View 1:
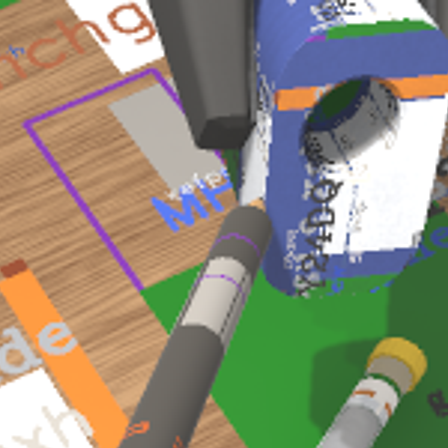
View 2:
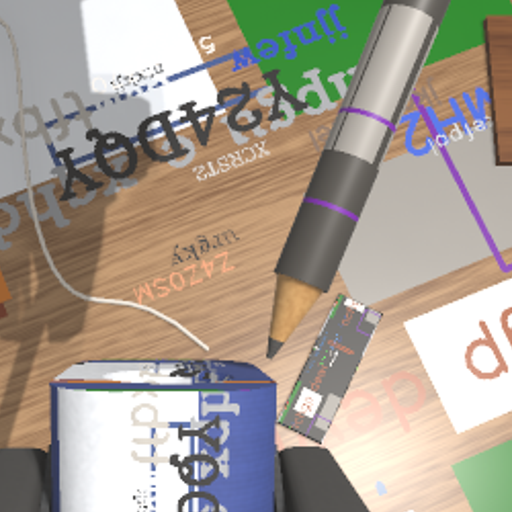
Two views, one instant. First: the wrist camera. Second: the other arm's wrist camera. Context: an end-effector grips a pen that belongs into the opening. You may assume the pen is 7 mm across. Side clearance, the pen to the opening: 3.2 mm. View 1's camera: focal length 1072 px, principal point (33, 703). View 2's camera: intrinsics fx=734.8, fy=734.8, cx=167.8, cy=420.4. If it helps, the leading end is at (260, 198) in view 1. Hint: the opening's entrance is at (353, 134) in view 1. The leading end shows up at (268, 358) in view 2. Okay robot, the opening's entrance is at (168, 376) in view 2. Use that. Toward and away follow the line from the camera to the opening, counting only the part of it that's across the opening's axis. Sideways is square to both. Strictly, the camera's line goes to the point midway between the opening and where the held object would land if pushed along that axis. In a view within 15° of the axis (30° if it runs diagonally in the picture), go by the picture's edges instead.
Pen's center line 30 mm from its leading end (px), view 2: (368, 118)
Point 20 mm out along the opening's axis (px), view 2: (169, 194)
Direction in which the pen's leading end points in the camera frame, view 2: [-0.36, 0.92, 0.17]
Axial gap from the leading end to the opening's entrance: 1 mm
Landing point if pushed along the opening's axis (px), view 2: (268, 370)
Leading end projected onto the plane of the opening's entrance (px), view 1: (258, 194)
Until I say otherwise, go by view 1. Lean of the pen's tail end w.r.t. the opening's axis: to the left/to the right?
Left
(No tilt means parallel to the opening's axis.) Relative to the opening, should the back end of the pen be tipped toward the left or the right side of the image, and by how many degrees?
Toward the right side, 18 degrees
